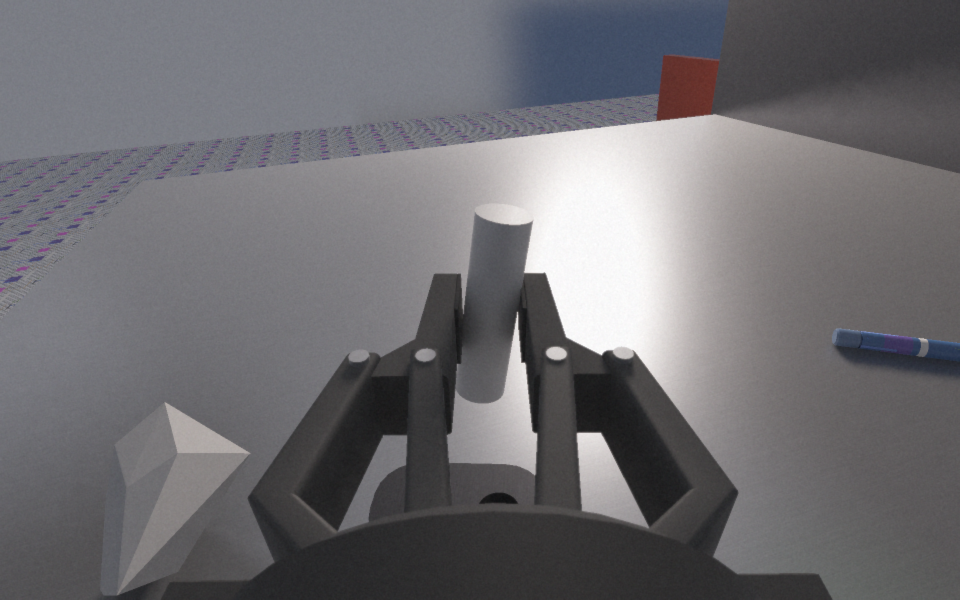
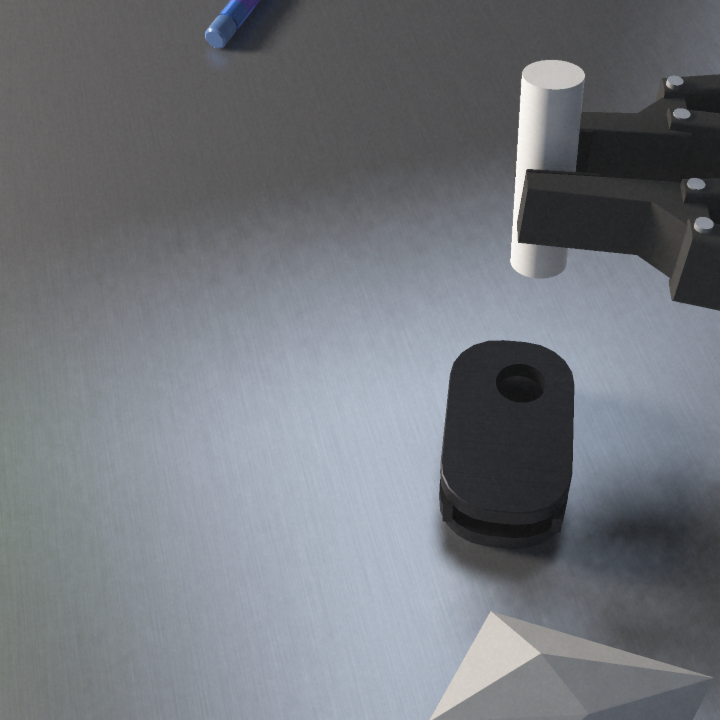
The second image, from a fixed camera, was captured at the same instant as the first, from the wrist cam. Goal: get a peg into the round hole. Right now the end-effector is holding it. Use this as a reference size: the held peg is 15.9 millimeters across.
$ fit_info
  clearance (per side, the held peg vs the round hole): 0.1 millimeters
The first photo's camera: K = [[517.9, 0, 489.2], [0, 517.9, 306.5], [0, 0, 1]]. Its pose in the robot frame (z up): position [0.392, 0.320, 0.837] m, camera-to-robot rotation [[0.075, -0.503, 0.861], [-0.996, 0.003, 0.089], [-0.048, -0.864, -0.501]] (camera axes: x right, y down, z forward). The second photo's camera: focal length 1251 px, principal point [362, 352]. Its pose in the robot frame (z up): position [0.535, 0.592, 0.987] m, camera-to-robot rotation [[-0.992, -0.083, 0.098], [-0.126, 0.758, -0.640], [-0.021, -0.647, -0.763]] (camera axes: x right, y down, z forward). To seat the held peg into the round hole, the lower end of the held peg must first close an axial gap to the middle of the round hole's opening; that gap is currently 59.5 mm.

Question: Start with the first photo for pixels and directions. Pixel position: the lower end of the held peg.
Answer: [479, 387]
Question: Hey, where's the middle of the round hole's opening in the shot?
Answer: [498, 509]
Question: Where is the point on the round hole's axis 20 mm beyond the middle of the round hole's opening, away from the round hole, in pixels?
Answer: [496, 472]
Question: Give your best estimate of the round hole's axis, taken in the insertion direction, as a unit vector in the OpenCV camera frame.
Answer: [0.05, 0.86, 0.50]
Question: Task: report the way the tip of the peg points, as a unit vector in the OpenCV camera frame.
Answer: [-0.12, 0.87, 0.49]
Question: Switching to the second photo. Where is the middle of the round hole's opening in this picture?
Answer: [520, 383]
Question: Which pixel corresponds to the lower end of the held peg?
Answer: [538, 261]
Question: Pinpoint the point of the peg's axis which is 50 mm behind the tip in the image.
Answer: [550, 105]
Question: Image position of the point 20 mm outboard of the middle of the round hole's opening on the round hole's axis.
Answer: [525, 342]
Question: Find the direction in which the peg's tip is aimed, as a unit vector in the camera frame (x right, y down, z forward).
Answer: [0.03, 0.77, 0.64]
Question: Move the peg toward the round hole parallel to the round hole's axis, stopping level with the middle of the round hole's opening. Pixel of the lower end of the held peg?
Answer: [522, 392]
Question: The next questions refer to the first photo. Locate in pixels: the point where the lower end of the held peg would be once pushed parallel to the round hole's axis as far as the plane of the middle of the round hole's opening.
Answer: [488, 510]
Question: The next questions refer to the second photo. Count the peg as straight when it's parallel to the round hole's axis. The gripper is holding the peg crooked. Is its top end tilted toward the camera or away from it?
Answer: away
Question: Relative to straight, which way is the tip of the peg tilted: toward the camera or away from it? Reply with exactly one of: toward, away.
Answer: toward
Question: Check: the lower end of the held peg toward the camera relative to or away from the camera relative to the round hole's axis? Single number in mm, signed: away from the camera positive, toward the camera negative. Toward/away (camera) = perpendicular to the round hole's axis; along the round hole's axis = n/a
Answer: -3.6
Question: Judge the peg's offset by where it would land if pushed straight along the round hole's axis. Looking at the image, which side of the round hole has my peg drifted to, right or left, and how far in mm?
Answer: Right, 0.9 mm
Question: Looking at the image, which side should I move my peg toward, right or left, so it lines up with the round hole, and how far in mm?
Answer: Left, 0.9 mm
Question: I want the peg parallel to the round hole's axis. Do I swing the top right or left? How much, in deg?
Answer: right, 2°
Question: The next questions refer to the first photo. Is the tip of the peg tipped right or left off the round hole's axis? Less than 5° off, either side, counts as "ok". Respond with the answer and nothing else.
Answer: left
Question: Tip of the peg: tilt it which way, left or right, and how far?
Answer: 10° to the right
